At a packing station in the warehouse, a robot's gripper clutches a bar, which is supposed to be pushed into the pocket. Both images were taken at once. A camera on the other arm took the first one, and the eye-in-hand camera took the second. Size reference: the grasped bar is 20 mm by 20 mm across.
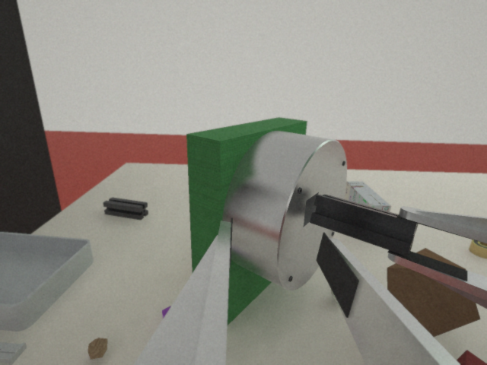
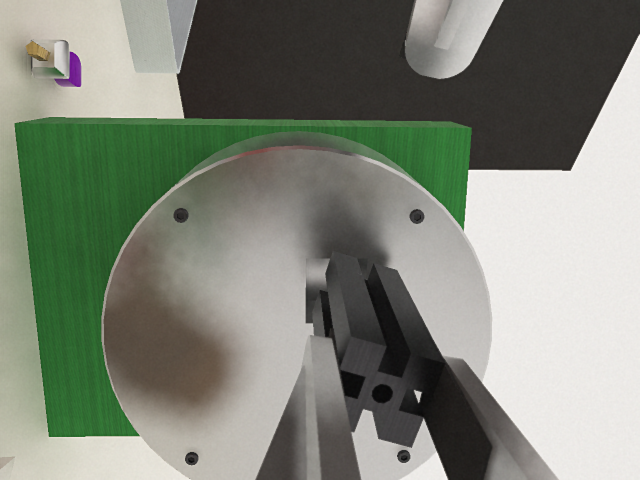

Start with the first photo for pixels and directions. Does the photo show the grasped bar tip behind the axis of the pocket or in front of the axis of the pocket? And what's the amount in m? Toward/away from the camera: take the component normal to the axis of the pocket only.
In front, 0.004 m

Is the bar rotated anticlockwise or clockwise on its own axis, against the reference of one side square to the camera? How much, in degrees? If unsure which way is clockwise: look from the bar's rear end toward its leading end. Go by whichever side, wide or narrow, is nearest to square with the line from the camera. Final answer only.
Anticlockwise, 9°

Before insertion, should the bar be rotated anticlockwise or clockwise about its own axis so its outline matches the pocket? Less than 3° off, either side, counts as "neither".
Anticlockwise

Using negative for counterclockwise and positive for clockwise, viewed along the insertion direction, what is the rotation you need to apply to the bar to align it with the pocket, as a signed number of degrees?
-17°

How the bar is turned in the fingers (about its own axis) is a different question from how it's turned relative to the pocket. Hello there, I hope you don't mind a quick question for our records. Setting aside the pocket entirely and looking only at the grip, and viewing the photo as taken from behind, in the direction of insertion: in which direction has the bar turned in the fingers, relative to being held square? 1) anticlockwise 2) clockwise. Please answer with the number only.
2

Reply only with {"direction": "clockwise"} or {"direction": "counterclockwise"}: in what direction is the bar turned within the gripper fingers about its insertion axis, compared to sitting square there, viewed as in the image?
{"direction": "clockwise"}
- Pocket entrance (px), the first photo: (311, 209)
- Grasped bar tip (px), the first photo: (318, 208)
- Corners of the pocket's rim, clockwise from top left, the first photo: (306, 200), (318, 191), (315, 216), (303, 227)
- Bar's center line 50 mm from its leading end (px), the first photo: (393, 231)
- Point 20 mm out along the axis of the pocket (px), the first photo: (337, 217)
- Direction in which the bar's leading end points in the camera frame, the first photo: [-0.80, -0.23, 0.55]
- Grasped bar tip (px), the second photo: (354, 291)
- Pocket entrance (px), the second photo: (340, 291)
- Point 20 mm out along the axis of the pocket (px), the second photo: (345, 315)
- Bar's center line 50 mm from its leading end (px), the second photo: (375, 368)
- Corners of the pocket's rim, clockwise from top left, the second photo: (305, 258), (375, 258), (373, 323), (305, 323)
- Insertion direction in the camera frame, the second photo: [-0.04, -0.25, 0.97]
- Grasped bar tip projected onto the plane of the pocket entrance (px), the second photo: (352, 284)
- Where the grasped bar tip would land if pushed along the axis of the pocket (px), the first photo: (310, 205)

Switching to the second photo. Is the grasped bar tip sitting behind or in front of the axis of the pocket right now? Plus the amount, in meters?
In front, 0.001 m
